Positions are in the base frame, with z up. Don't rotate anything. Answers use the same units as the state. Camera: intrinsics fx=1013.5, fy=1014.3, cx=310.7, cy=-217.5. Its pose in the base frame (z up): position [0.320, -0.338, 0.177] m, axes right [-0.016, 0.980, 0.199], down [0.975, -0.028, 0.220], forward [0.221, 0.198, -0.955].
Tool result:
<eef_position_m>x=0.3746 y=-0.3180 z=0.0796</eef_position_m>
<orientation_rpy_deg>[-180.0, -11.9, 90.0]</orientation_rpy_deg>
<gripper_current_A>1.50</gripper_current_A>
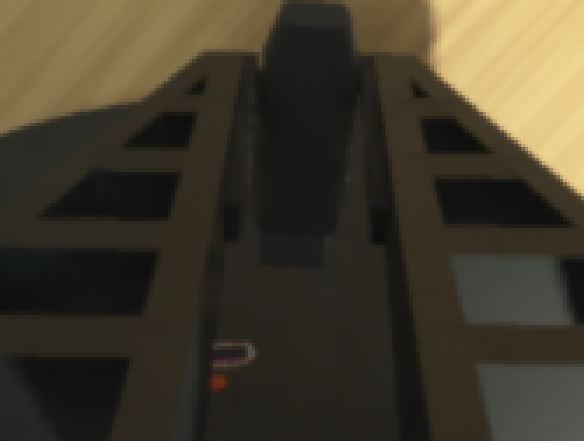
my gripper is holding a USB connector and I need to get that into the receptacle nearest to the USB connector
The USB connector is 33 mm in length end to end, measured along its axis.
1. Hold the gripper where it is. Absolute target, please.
x=0.3746 y=-0.3180 z=0.0796
